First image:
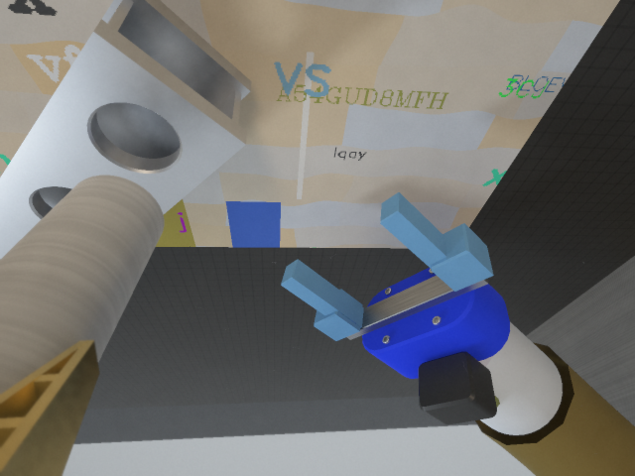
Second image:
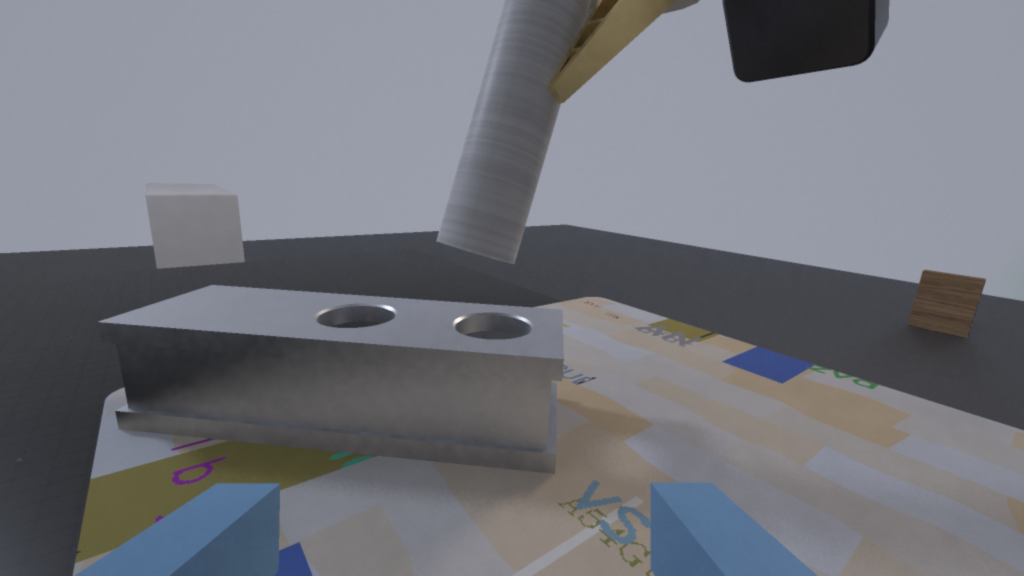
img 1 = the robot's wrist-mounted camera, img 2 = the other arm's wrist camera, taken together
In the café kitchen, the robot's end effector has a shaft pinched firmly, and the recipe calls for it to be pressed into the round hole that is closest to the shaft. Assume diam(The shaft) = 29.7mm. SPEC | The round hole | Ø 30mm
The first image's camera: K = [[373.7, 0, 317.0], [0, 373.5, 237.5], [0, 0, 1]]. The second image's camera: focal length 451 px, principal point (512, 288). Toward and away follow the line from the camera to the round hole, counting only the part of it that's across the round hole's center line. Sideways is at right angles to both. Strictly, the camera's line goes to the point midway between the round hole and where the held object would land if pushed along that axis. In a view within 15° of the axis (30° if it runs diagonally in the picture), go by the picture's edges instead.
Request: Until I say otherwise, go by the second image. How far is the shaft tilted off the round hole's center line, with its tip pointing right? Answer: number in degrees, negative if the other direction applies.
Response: -14

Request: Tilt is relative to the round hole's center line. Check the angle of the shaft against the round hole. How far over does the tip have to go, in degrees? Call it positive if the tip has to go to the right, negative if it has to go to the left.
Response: +14°

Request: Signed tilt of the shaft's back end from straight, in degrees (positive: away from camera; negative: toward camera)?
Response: +12°

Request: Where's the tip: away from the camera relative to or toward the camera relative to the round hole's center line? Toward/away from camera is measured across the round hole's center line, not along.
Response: Toward

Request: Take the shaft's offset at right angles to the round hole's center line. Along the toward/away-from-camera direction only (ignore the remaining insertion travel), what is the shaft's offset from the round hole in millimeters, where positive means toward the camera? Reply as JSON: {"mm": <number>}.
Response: {"mm": 3.0}

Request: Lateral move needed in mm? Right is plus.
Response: 7.5 mm

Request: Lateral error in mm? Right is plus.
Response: -7.5 mm
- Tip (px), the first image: (117, 215)
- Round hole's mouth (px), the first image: (136, 141)
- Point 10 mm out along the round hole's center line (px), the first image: (129, 159)
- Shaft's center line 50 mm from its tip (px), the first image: (34, 331)
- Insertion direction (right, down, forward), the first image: [-0.06, -0.80, 0.60]
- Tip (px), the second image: (475, 252)
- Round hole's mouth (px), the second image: (493, 324)
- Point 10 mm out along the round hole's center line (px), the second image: (494, 300)
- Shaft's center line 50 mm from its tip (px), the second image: (513, 120)
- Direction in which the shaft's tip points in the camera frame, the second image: [-0.28, 0.96, 0.04]
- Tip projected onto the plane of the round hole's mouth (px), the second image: (473, 327)
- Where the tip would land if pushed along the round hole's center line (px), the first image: (137, 157)

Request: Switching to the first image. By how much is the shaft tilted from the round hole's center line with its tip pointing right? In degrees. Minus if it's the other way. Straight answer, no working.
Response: 9

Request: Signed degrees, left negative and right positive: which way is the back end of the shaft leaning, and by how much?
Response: -9°
